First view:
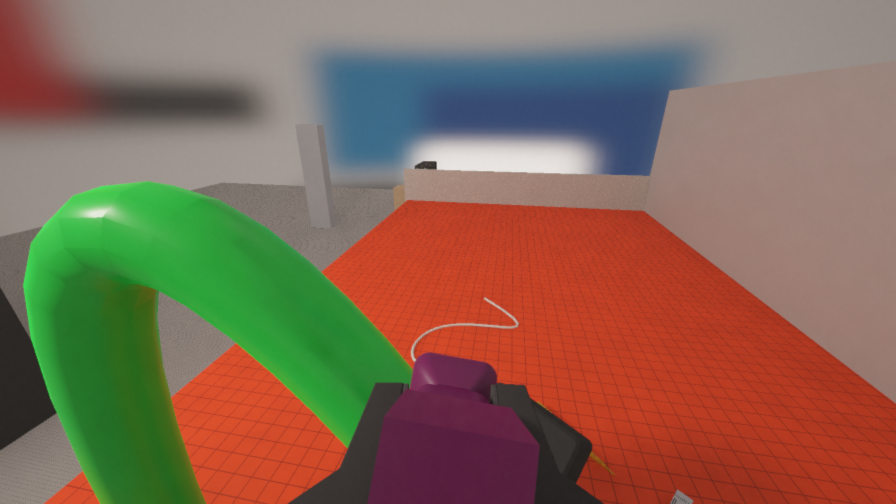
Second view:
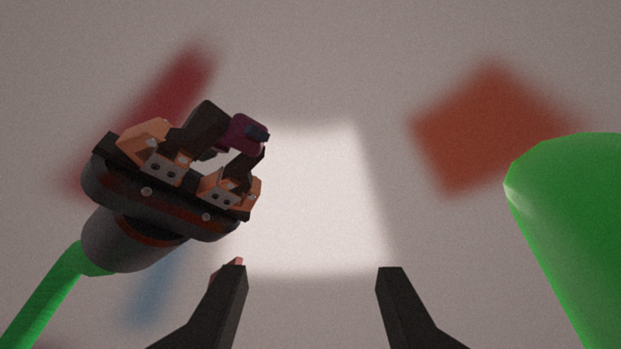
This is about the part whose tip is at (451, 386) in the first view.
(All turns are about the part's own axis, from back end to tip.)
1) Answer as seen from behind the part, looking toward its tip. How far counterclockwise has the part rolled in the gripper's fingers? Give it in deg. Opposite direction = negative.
-9
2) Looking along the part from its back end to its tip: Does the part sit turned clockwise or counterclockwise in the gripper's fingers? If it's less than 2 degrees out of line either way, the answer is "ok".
clockwise
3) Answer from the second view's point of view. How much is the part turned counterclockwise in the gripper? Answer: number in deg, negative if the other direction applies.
+9
